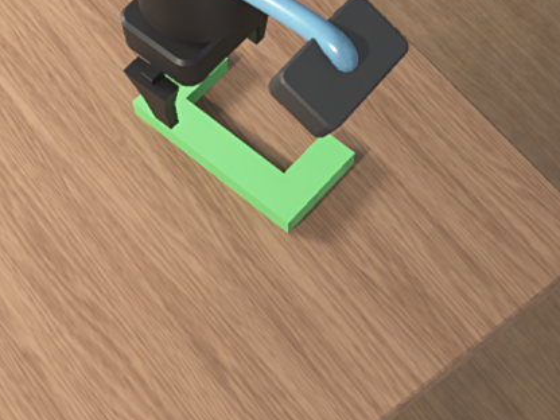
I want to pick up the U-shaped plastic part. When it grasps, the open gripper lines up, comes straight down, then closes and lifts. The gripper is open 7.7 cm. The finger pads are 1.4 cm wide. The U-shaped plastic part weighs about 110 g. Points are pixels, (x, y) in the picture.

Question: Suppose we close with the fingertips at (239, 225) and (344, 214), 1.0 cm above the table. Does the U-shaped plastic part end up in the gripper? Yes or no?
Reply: No
